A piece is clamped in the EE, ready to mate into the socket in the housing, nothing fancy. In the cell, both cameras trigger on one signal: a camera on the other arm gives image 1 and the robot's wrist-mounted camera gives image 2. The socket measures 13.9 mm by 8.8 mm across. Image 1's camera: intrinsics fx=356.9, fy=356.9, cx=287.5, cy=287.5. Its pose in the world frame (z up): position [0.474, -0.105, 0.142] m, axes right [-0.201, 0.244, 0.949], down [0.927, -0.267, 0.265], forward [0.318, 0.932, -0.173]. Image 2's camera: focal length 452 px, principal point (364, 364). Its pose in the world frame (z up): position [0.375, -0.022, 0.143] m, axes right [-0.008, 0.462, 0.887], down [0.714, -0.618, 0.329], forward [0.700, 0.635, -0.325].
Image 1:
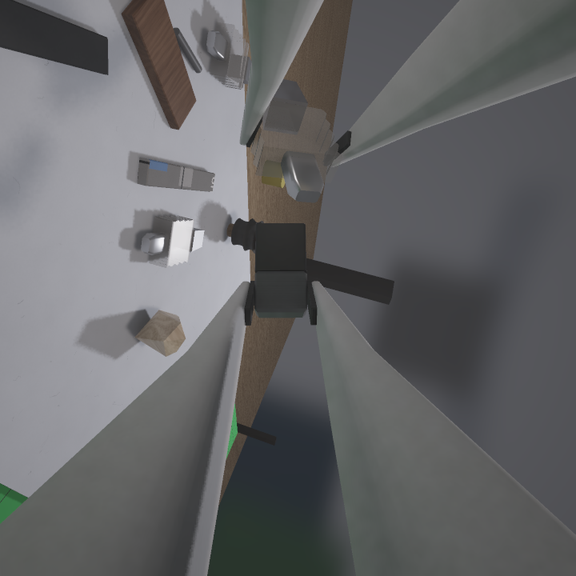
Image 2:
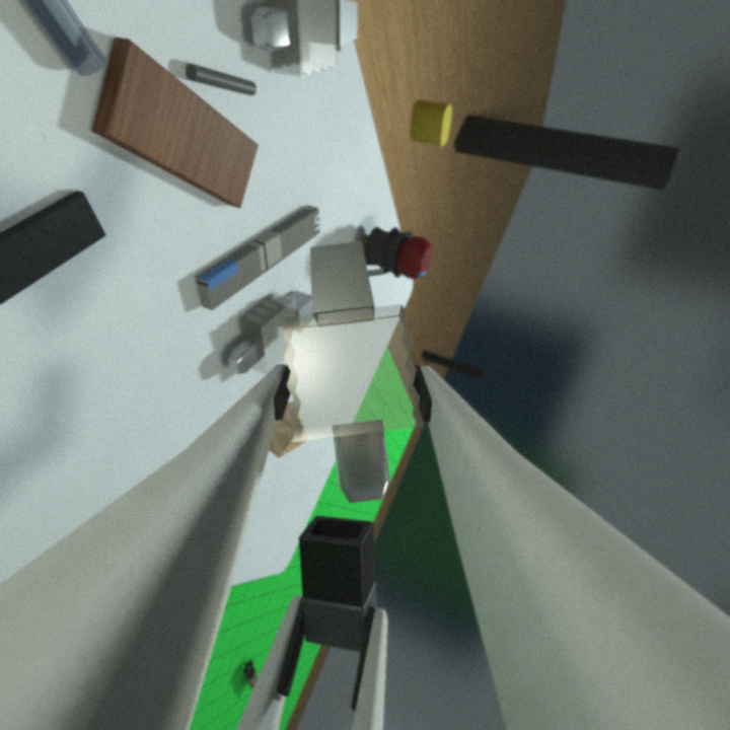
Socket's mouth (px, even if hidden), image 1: (280, 230)
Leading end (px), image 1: (308, 196)
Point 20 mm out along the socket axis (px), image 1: (280, 183)
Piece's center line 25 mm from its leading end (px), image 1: (295, 152)
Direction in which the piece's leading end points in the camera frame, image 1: [0.18, 0.85, -0.50]
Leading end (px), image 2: (366, 499)
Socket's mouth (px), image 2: (336, 528)
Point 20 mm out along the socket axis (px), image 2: (333, 460)
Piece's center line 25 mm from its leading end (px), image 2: (355, 404)
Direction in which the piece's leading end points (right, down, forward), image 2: [0.12, 0.98, -0.15]
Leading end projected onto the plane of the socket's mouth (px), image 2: (368, 541)
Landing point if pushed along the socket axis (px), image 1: (308, 225)
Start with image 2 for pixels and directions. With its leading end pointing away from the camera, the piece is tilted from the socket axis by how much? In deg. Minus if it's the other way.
-18
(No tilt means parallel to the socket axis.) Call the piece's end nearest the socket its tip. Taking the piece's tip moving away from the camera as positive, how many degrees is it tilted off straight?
-18°
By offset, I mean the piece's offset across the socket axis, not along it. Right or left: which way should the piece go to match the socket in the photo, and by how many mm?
Left, 8.4 mm
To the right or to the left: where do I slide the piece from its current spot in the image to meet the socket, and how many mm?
To the left, 8.4 mm
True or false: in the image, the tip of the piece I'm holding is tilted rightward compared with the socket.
True
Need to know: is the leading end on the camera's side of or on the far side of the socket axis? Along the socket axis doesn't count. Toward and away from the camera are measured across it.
Camera's side
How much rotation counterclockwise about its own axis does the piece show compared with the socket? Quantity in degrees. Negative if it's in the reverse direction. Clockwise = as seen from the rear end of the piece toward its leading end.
17
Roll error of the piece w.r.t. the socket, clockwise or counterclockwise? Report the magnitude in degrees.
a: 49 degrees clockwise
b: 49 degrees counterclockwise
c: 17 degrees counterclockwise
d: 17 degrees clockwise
c
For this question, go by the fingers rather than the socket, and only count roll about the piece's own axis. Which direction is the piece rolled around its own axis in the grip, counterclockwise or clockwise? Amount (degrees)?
2 degrees clockwise
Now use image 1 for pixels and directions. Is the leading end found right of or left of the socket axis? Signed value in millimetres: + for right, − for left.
10.5
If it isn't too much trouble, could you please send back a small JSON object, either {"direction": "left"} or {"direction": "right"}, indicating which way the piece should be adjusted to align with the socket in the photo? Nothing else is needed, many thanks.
{"direction": "left"}
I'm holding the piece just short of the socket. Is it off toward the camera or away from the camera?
It's off toward the camera.
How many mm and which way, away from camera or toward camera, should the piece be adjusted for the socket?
3.9 mm away from the camera.
